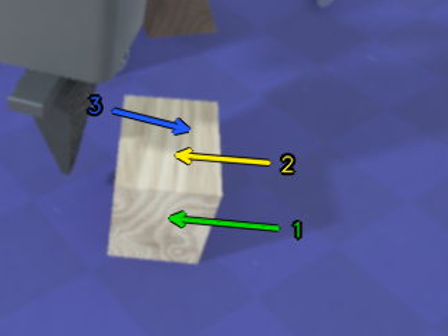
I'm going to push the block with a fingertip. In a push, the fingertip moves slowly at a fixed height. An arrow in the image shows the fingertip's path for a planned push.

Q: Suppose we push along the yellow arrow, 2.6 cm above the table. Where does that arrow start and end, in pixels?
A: From (268, 162) to (178, 155)

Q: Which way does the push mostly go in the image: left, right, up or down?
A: left

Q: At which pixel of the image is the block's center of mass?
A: (161, 180)

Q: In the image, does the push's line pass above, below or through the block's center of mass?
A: Above it

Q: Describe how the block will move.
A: It slides, and turns counterclockwise by about 15° (seen from above).
